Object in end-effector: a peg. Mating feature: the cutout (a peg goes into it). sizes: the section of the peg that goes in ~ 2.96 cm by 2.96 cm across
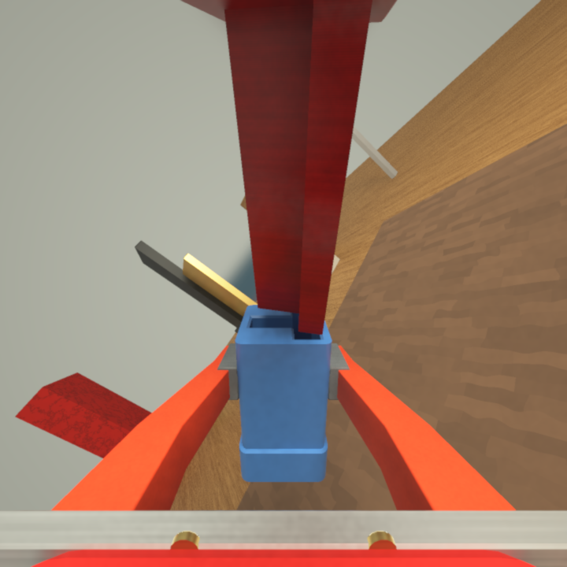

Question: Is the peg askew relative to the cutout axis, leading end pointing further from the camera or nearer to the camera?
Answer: Further
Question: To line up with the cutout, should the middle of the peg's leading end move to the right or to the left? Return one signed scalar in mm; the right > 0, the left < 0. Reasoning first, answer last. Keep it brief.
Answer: Leading end at (291, 304), cutout at (283, 321)
Gap along the axis ≈ 8.1 mm
Pushed straight in, it lands at (291, 320)
Its miss has a component of 8.3 px to the right
Scale that way ≈ 2.15 px/mm
Offset = 8.3 / 2.15 = 3.9 mm
So: -3.9
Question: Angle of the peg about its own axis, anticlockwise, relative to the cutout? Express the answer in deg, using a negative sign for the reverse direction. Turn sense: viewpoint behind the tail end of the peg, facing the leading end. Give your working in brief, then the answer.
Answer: Across its leading end, its midline runs from (260, 300) to (324, 308)
Matched to the cutout, that would run from (259, 304) to (324, 304)
So it's rolled about 11° clockwise
So: -11
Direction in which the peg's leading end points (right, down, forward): [0.01, 0.76, 0.65]
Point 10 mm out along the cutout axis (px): (283, 301)
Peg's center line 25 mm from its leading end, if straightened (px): (292, 250)
